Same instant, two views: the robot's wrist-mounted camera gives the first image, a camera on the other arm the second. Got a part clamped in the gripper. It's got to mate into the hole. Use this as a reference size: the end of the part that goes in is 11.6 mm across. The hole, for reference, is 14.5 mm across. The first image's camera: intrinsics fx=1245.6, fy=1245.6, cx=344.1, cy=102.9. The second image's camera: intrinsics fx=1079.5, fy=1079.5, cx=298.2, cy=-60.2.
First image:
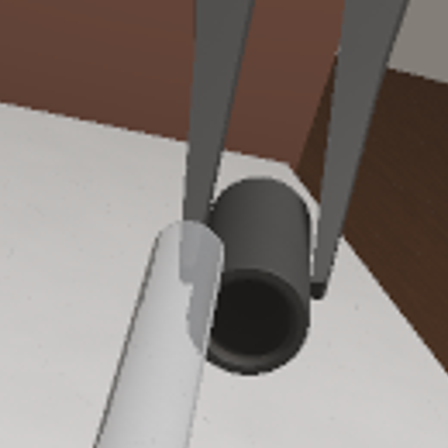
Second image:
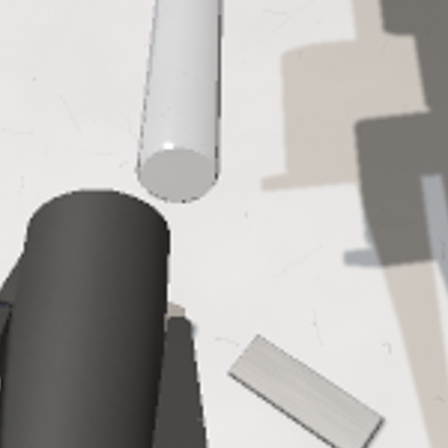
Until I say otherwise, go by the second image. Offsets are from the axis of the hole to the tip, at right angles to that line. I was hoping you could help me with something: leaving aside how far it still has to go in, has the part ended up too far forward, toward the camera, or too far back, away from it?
forward
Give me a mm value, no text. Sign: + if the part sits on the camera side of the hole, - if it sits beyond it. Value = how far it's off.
12.7
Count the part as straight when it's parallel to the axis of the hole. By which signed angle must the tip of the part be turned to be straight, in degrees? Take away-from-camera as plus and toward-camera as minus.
+6°
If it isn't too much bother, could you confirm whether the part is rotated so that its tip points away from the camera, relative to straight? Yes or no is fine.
No
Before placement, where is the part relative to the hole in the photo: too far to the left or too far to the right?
It's too far to the right.
